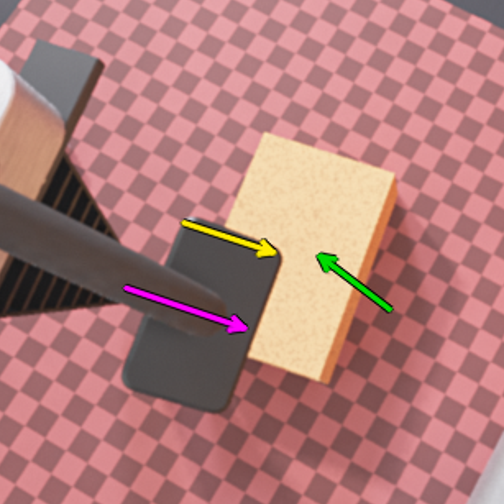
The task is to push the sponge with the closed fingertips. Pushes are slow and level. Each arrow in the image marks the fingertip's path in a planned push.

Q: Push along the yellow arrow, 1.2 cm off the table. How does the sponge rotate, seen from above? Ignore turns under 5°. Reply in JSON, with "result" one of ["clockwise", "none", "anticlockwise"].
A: {"result": "none"}
